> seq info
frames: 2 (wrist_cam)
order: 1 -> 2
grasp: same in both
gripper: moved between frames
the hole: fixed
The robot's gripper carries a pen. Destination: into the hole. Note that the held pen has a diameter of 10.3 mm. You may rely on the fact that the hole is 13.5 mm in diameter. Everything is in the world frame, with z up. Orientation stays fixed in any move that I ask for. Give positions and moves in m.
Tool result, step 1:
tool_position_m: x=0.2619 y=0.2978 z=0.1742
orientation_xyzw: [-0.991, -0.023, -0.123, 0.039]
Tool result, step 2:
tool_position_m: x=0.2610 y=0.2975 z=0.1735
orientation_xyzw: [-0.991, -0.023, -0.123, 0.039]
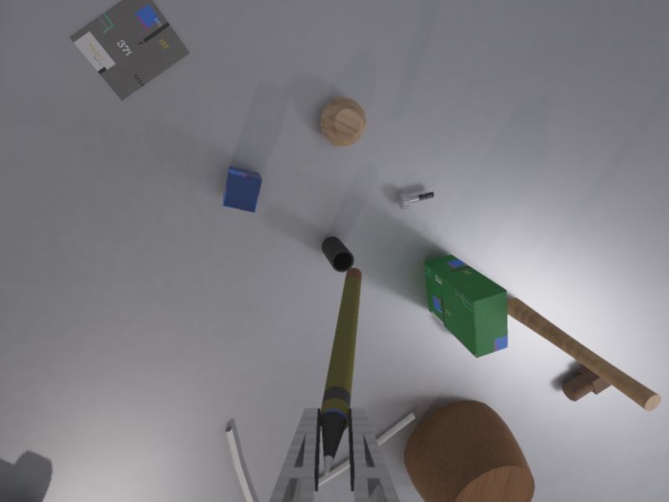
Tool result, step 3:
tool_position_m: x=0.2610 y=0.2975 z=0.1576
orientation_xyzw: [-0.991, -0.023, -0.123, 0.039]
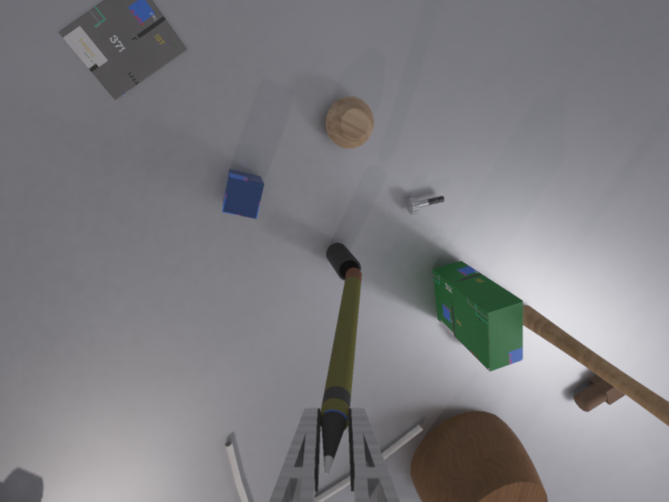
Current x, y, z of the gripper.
x=0.2610 y=0.2975 z=0.1576
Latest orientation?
[-0.991, -0.023, -0.123, 0.039]
